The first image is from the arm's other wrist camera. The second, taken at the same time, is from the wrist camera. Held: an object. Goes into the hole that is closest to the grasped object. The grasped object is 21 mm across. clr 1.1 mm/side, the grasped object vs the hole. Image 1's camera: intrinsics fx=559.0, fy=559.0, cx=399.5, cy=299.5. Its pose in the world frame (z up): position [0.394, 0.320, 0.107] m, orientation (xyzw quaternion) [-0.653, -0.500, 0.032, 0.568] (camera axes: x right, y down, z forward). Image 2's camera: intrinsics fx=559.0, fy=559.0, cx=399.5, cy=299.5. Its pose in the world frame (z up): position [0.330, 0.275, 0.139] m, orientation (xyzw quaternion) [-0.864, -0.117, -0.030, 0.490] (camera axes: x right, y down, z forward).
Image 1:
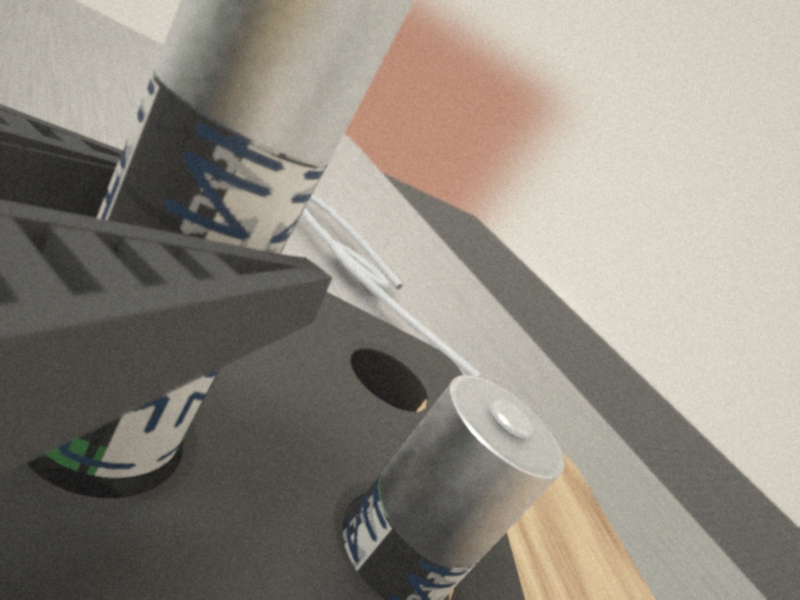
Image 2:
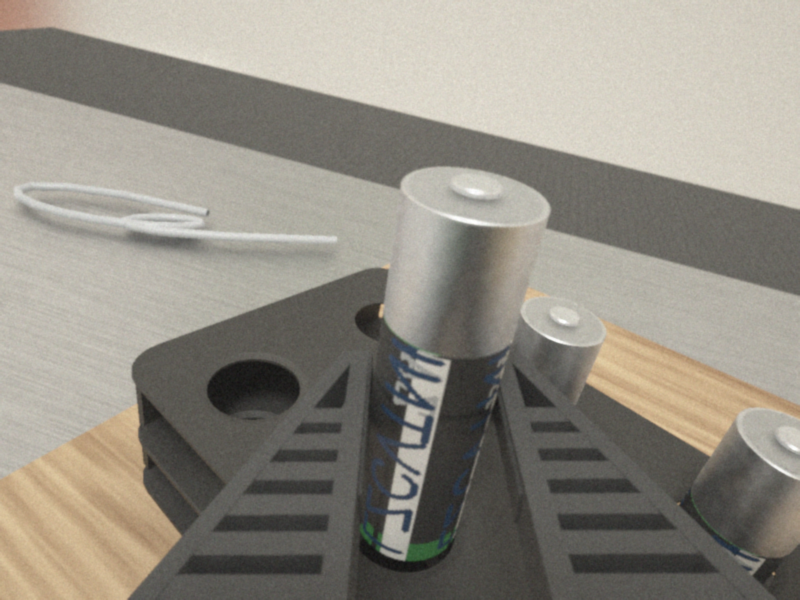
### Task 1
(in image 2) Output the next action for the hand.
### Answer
It's lined up and straight, so guide it straight in.
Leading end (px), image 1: (108, 421)
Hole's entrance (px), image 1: (107, 429)
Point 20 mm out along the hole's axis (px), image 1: (158, 326)
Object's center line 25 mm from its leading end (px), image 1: (171, 282)
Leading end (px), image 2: (406, 514)
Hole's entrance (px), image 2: (402, 517)
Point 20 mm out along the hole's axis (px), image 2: (420, 450)
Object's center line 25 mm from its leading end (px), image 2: (425, 425)
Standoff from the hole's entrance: 2.2 mm
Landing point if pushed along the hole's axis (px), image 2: (404, 521)
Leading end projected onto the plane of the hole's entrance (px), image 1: (102, 432)
